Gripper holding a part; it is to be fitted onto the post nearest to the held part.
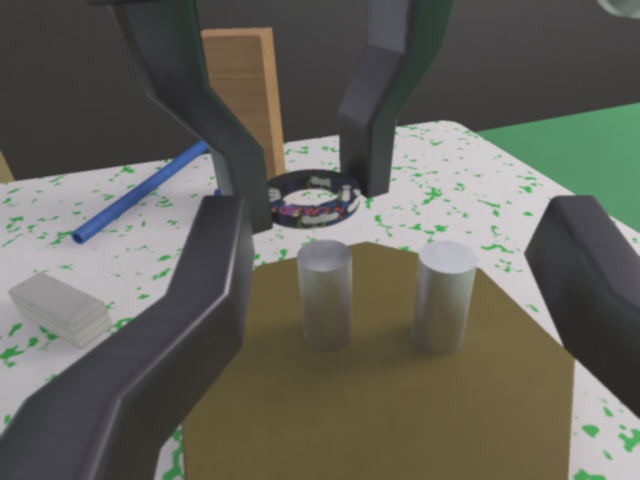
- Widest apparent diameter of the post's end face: 55 px
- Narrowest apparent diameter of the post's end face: 32 px
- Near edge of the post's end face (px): [325, 271]

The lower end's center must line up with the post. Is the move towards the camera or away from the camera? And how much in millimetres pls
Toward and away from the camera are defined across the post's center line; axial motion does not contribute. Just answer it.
Towards, 11 mm

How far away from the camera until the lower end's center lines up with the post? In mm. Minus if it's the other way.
-11
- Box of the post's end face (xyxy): [296, 239, 351, 271]

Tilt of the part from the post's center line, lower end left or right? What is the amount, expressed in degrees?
0°
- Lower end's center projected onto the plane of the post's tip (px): [312, 237]
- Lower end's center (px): [309, 203]

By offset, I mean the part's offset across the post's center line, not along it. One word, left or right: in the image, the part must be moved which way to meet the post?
right

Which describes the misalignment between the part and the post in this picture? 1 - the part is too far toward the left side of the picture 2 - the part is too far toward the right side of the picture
1
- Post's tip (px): [324, 254]
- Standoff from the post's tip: 14 mm
